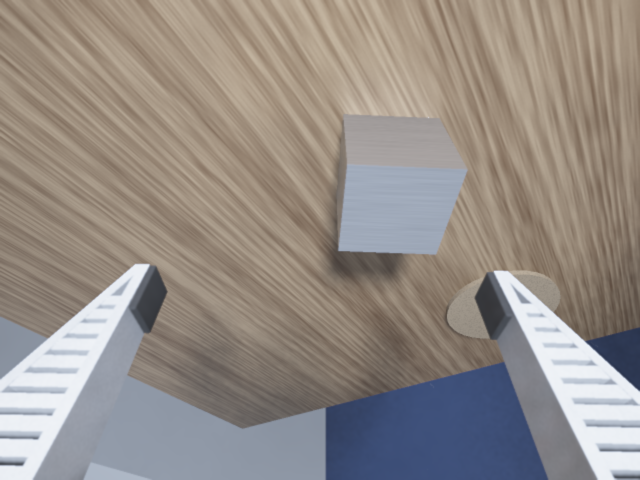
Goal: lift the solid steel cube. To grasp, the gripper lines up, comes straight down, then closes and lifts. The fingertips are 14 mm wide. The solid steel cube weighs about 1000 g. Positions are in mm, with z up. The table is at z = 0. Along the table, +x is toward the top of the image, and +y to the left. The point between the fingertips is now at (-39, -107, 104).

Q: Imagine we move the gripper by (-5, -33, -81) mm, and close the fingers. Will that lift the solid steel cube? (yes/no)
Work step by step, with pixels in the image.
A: Open fingertips: (282, 166) and (490, 170)
Their height above the table: 23 mm
Way in: clear.
The fingers overlap it by 28 mm from their tips.
Width at the pads: 50 mm
Once gripped, the pads press on it head-on.
Weight: about 1000 g
Center of mass: (389, 183), 8 mm horizontally from the middle of where it's gripped
The pads can hold that.
Answer: yes
